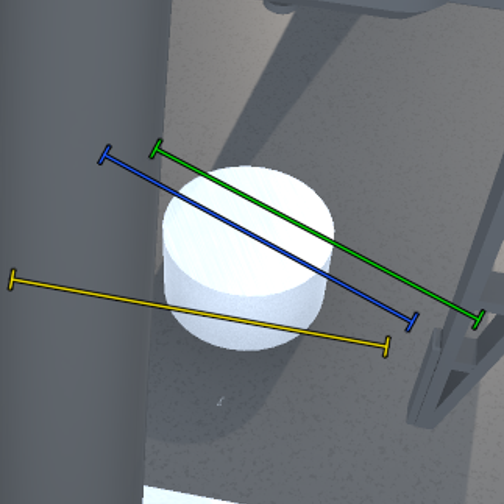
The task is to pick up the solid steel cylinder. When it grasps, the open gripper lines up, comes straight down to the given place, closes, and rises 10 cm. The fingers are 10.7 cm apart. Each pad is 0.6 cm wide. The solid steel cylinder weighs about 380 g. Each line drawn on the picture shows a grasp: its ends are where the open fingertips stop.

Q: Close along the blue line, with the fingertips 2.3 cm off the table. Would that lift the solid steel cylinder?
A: Yes.
